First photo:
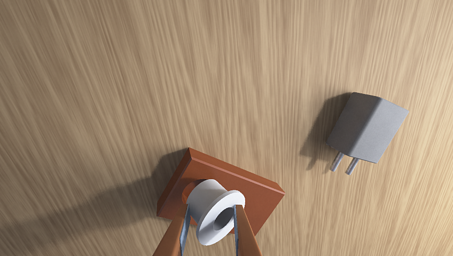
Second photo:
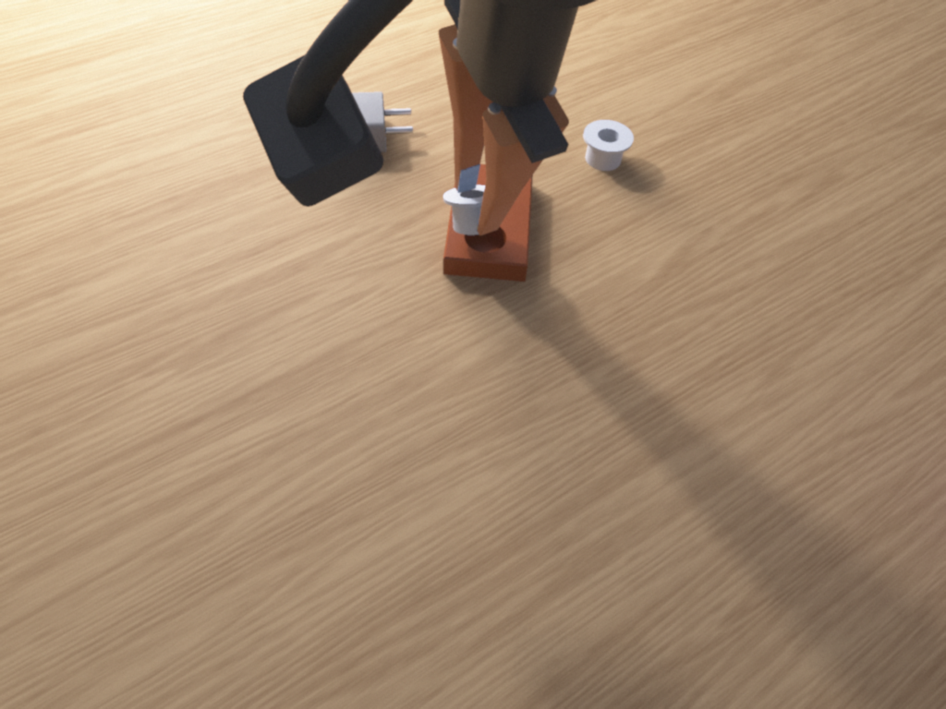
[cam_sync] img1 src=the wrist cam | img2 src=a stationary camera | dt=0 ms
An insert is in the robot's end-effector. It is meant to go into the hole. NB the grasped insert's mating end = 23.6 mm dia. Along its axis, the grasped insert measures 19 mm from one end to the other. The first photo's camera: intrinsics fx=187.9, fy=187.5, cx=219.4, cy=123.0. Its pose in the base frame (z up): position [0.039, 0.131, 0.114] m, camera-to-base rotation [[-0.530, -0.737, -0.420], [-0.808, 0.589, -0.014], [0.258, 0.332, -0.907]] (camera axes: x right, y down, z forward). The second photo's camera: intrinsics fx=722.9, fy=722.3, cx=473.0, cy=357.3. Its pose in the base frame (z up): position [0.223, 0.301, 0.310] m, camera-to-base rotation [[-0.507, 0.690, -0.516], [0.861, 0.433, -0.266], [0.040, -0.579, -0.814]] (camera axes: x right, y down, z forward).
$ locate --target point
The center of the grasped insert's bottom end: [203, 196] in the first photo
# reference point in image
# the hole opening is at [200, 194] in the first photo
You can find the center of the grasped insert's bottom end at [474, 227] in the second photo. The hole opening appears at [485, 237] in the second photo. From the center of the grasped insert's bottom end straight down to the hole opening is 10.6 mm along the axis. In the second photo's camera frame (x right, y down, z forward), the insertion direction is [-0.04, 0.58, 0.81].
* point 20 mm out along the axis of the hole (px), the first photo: [206, 218]
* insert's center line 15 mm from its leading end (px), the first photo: [219, 213]
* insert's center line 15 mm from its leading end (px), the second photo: [472, 201]
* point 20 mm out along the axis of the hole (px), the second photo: [487, 211]
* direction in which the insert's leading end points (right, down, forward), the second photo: [0.06, 0.86, 0.50]
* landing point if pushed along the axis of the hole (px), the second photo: [473, 240]
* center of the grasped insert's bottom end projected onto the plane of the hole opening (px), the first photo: [200, 185]
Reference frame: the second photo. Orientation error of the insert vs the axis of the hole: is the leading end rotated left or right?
right
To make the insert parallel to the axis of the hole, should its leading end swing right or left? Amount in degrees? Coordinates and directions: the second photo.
left, 7°
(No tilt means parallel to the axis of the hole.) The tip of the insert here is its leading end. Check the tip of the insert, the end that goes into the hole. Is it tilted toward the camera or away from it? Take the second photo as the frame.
Toward the camera
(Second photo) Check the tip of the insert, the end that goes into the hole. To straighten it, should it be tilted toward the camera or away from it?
Away from it
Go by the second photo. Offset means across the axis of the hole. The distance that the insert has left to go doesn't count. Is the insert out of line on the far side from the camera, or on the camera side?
On the camera side, 3.4 mm.
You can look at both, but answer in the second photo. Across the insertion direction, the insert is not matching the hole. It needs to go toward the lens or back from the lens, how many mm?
Back from the lens, 3.4 mm.
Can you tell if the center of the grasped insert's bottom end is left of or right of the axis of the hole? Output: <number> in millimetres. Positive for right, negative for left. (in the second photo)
-6.5
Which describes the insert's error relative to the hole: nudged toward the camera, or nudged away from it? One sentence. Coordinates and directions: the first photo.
It's nudged toward the camera.
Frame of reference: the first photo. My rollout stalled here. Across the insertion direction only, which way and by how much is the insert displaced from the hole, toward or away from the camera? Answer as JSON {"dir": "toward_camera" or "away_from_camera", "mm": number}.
{"dir": "toward_camera", "mm": 7.2}
